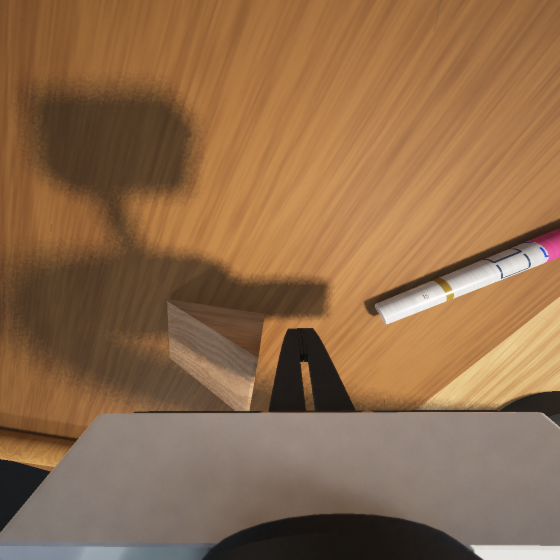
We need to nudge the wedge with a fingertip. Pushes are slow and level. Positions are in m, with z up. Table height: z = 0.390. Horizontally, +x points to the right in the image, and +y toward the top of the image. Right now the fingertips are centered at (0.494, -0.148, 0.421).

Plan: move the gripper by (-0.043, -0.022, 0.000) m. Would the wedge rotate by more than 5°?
Yes.

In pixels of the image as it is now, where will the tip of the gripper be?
(234, 358)

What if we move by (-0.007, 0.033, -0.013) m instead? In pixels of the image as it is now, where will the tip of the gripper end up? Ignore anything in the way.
(289, 274)
